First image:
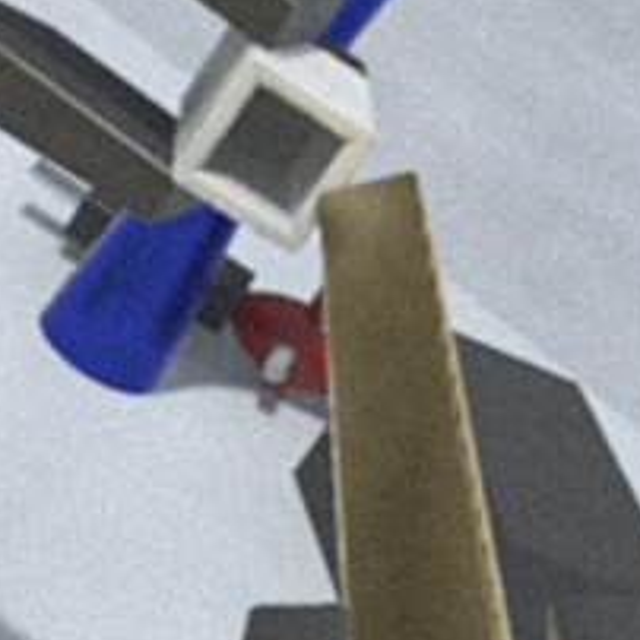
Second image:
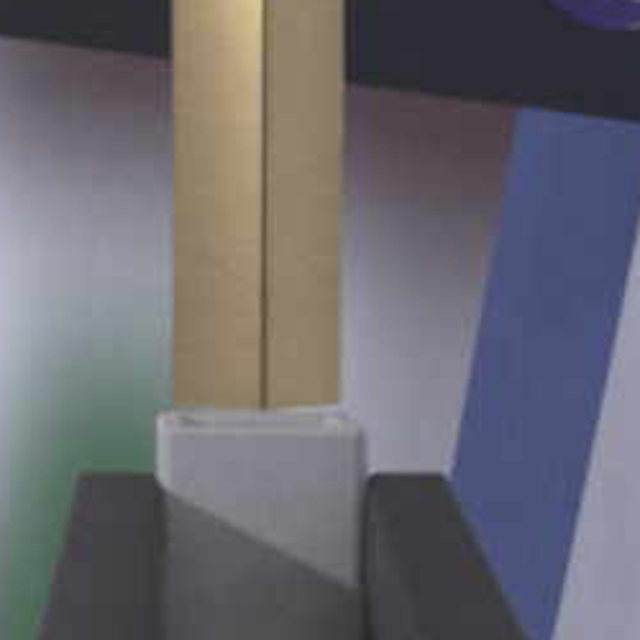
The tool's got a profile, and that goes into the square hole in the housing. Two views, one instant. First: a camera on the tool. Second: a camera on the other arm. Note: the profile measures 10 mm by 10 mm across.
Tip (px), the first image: (377, 229)
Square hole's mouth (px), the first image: (274, 156)
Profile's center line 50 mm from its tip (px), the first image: (400, 407)
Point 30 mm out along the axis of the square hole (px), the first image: (275, 247)
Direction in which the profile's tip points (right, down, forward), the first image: [0.00, -0.34, 0.94]
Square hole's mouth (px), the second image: (258, 419)
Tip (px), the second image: (256, 404)
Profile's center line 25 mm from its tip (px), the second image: (257, 89)
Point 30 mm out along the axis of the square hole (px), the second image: (258, 13)
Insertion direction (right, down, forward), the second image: [0.00, 1.00, 0.02]
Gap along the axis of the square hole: 0.2 mm
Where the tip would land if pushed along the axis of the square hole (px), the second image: (256, 406)
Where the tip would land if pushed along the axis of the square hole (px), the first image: (377, 229)

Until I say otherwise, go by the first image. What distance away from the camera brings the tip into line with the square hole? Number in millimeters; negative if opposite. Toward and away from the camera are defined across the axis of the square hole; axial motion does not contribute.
-8.1

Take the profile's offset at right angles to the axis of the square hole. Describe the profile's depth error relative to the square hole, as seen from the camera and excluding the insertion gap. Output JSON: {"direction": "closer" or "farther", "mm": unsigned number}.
{"direction": "farther", "mm": 8.1}

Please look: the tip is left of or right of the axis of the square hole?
Right

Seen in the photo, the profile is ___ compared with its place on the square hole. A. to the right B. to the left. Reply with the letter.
A

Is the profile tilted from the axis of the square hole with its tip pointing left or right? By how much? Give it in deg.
0°

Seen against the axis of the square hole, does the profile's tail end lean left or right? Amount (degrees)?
0°

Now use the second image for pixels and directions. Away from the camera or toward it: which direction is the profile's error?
Away from the camera.
